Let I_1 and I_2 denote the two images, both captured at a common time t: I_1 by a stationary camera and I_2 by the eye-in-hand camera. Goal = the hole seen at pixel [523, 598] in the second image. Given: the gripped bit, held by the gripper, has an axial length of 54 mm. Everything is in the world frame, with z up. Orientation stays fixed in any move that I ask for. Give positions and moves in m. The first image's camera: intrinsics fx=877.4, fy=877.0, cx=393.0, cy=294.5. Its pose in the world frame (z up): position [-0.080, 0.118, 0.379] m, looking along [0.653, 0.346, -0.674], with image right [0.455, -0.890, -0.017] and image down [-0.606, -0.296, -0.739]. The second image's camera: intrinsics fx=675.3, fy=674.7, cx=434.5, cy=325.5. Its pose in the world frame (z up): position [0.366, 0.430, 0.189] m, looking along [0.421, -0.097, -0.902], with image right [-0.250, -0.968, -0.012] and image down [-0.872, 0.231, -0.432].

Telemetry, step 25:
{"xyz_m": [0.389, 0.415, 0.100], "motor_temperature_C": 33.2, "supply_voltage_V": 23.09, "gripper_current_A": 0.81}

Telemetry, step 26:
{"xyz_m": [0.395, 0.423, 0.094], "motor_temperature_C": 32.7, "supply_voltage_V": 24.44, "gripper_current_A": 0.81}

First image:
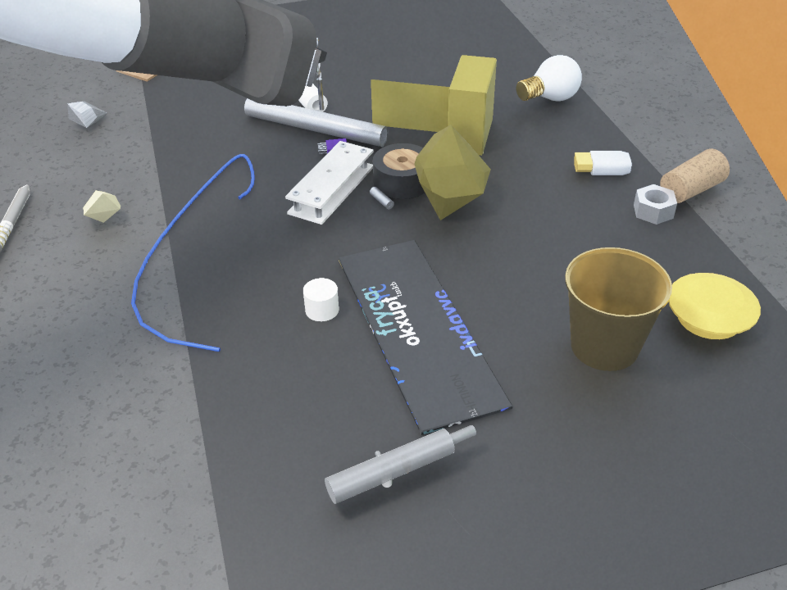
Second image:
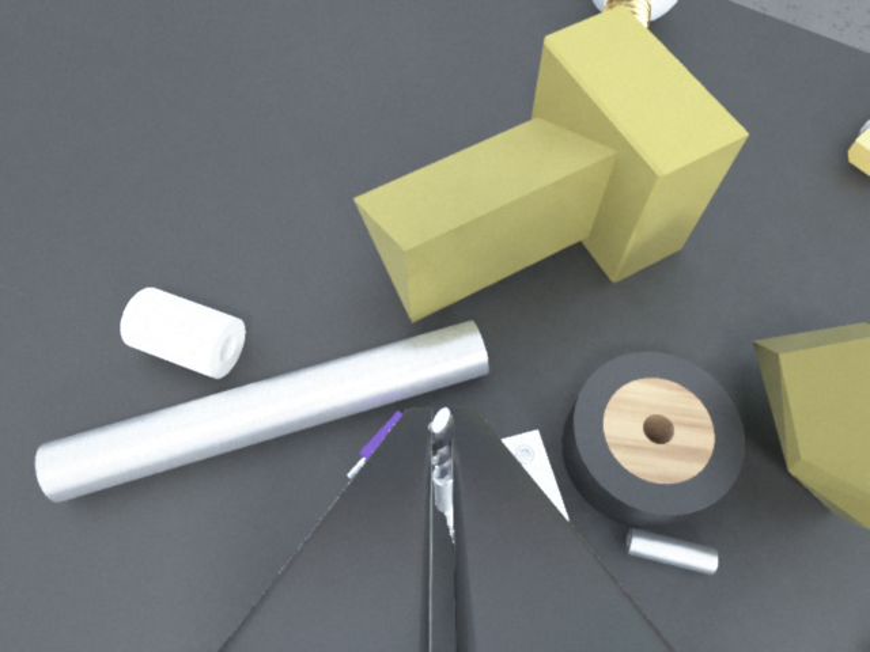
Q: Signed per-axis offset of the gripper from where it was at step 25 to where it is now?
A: [0.006, 0.008, -0.006]
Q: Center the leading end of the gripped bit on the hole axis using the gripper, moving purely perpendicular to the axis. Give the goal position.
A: [0.376, 0.409, 0.094]
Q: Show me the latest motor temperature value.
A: 32.7 C
